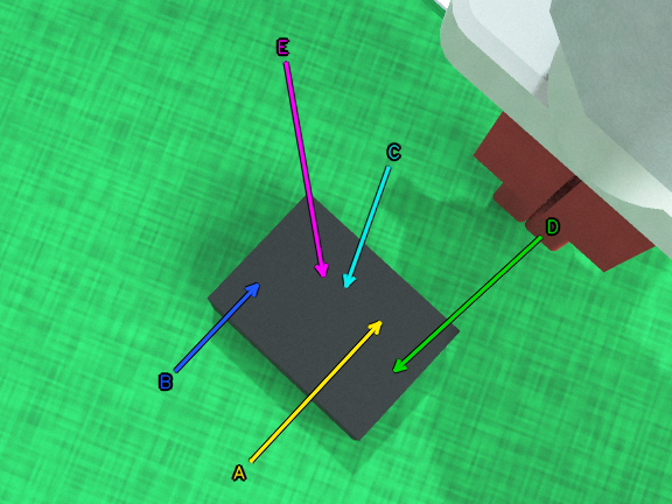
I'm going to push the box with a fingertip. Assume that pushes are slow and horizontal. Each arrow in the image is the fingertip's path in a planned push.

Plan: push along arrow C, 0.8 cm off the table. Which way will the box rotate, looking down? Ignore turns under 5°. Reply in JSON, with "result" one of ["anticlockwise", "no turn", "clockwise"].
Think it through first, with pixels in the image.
The push goes from [388, 167] to [346, 285].
In the image, it goes mostly down.
The center of mass is at [331, 319].
The push's line passes through the center of mass.
Pushing down, through the center of mass, slides it with almost no turn.
Answer: {"result": "no turn"}
